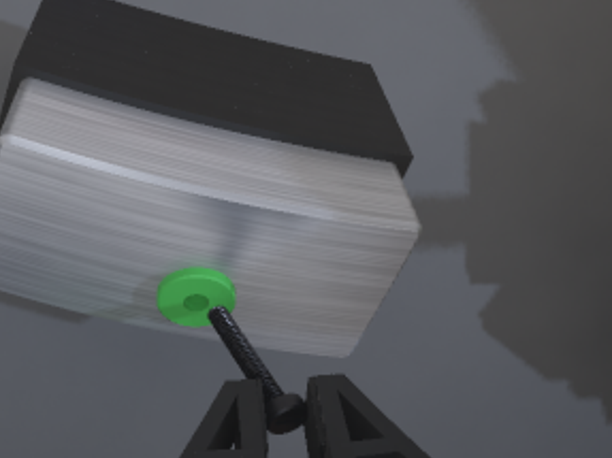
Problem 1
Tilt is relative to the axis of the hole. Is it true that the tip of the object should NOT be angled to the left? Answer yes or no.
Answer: yes

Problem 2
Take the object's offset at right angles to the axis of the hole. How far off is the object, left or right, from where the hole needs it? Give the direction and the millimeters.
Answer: 4 mm right

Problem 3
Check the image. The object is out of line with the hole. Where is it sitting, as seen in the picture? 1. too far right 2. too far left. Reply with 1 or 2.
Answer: 1

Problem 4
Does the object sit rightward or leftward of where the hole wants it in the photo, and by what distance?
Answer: Rightward, 4 mm
